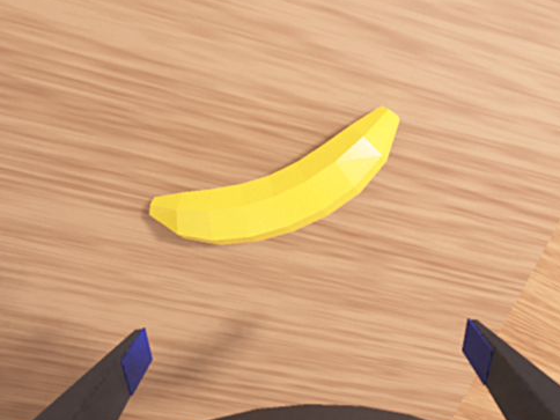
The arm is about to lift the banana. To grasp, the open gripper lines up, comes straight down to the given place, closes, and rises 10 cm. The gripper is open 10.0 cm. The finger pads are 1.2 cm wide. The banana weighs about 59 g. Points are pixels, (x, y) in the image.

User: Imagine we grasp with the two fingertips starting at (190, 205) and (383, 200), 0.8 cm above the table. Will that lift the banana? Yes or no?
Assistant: No
